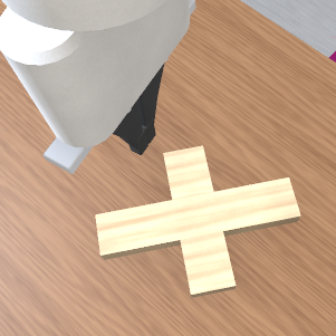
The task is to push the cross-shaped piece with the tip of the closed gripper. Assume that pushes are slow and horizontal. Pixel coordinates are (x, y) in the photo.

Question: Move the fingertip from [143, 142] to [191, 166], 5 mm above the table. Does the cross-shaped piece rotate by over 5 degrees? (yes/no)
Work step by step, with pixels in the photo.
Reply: In the photo, it goes mostly right.
The center of mass is at [197, 218].
The push's line passes above the center of mass.
Pushing right, above the center of mass, turns it clockwise.
Answer: yes
